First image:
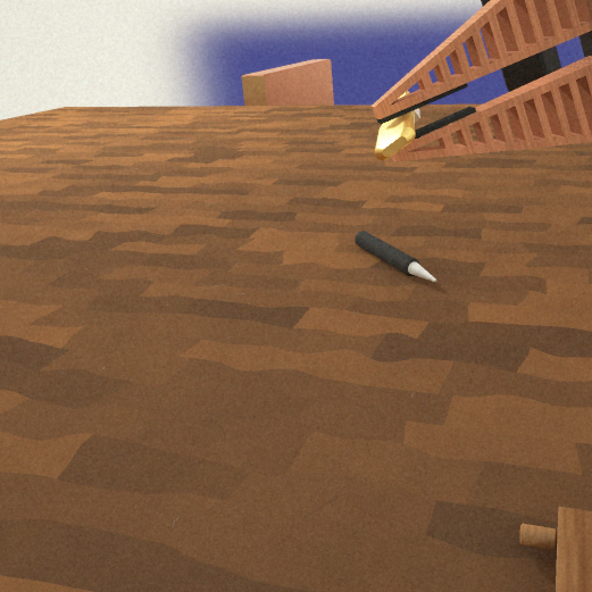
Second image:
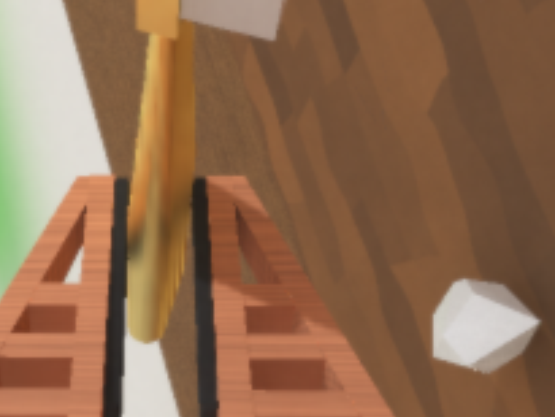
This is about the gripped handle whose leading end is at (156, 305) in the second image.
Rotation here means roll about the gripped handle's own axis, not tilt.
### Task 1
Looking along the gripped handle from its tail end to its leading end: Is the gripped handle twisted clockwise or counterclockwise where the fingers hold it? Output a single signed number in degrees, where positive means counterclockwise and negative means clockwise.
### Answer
-17

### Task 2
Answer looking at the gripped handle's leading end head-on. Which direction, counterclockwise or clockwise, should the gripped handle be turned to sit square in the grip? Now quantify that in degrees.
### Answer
17° clockwise

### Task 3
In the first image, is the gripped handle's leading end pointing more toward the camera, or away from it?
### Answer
Toward
